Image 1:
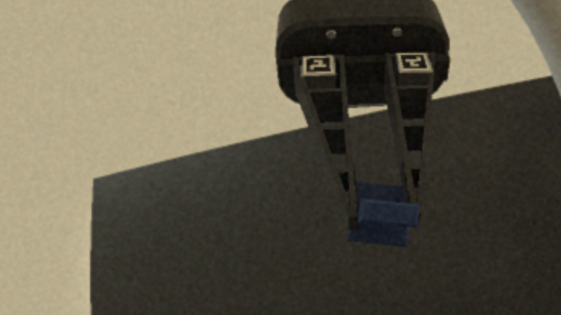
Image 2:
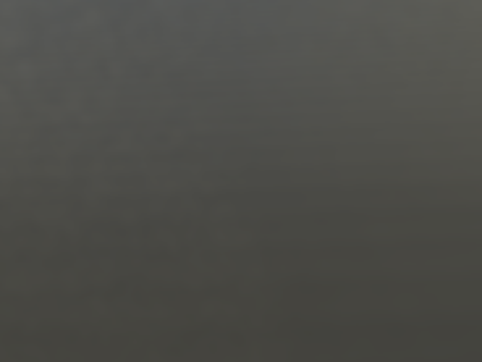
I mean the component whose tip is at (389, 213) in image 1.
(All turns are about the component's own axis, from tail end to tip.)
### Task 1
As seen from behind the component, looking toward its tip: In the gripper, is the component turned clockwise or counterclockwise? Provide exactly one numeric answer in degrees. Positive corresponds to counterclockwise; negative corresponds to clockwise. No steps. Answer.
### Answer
+9

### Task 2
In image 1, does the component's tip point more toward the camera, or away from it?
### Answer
Toward

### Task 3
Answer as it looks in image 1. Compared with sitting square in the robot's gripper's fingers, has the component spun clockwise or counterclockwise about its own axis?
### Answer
Clockwise

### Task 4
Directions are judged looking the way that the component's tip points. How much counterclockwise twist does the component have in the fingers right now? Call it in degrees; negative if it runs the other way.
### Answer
+9

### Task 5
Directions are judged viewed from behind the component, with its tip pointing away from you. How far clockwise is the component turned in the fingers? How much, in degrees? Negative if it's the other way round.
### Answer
-9
